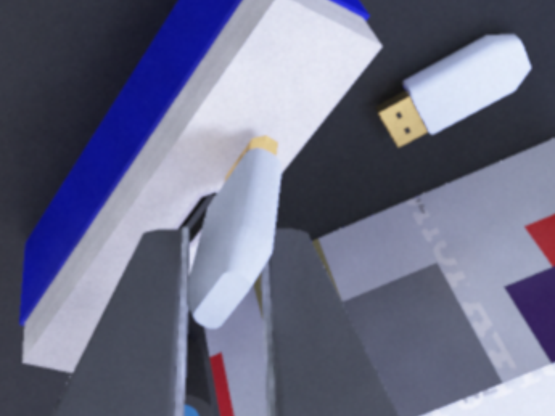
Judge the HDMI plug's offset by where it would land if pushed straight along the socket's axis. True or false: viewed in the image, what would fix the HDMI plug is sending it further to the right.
False
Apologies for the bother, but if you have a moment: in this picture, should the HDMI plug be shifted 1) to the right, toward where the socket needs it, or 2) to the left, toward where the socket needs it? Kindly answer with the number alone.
2
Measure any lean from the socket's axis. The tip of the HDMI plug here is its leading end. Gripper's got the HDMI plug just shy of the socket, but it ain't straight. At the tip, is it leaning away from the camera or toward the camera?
Away
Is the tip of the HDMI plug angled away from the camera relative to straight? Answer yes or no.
yes
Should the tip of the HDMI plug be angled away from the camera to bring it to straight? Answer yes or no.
no
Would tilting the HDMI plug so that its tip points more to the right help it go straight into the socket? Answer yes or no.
no
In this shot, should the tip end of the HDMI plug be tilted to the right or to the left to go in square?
It should be tilted to the left.
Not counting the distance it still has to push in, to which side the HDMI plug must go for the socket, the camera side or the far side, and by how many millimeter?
To the far side, 15 mm.
